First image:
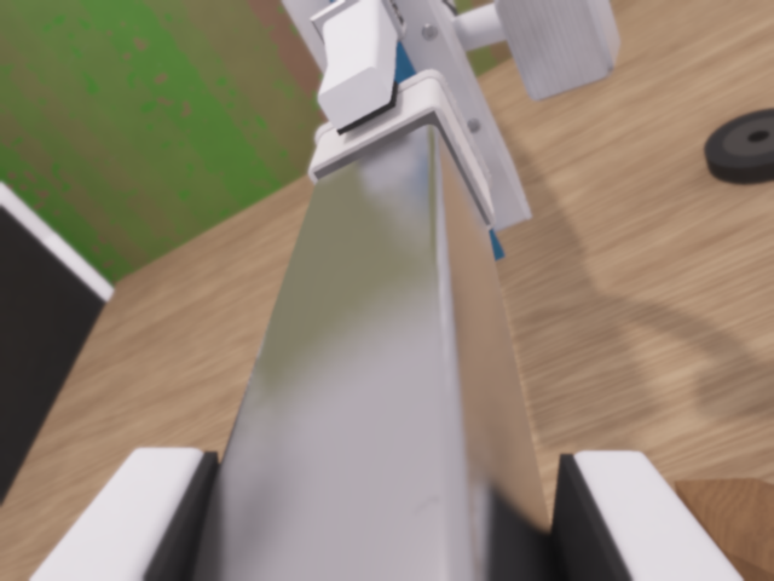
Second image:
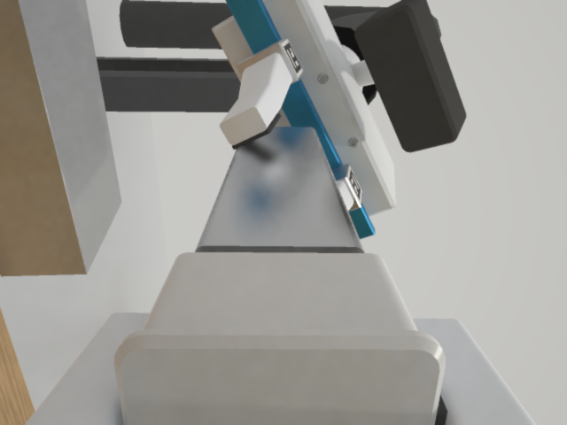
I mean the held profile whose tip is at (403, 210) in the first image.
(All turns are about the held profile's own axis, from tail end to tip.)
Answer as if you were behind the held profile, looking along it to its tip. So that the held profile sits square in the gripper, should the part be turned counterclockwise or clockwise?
clockwise

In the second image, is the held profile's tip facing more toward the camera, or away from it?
toward

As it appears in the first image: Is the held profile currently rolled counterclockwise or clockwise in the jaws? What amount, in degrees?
counterclockwise, 29°
